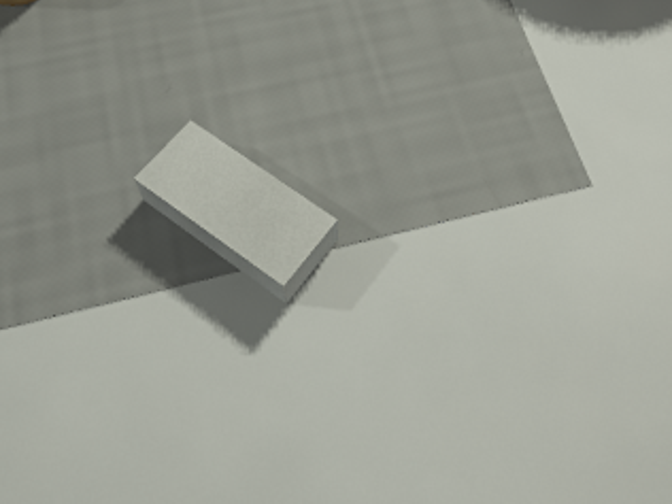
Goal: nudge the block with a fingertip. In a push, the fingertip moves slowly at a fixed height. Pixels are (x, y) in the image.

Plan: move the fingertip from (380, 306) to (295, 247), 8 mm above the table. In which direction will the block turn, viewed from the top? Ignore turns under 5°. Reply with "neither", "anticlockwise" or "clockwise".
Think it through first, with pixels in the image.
In the image, it goes mostly left.
The center of mass is at (237, 209).
The push's line passes through the center of mass.
Pushing left, through the center of mass, slides it with almost no turn.
Answer: neither
